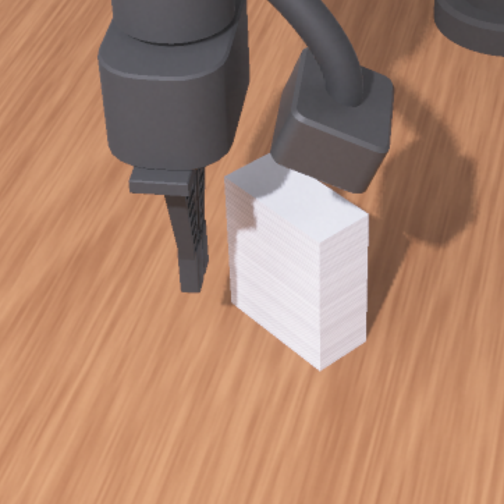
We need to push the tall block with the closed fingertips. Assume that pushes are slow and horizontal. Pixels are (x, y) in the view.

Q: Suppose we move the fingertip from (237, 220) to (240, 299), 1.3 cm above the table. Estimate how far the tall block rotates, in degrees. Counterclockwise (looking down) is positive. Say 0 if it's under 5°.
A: 41

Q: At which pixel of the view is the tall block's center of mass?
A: (296, 260)

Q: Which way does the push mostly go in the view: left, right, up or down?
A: down
